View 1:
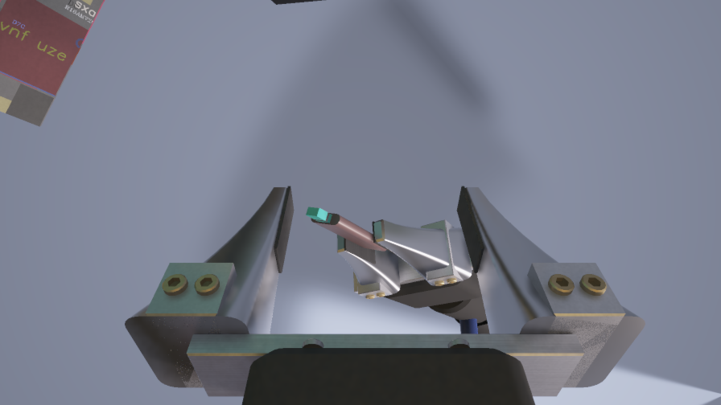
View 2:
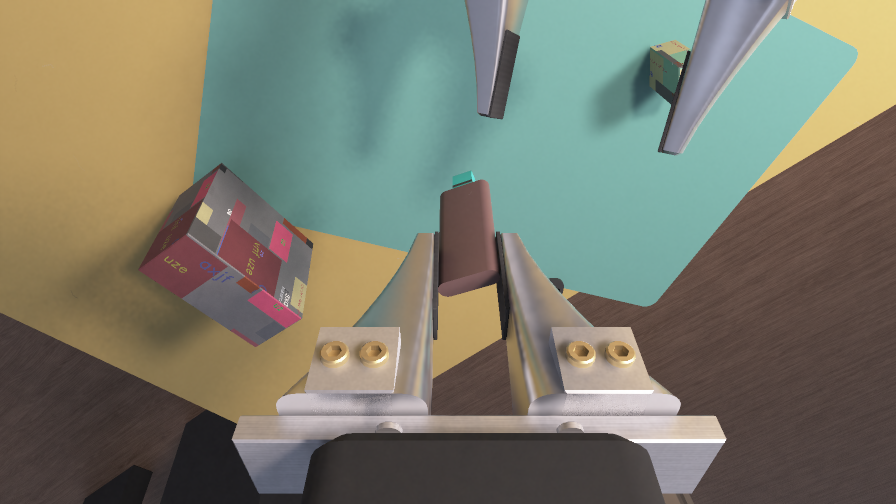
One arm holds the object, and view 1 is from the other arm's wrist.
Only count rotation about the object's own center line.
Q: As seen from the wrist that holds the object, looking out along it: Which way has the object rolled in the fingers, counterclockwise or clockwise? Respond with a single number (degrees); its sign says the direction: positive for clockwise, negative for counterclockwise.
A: -22
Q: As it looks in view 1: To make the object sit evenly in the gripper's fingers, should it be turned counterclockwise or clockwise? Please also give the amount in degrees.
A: Counterclockwise, 22 deg
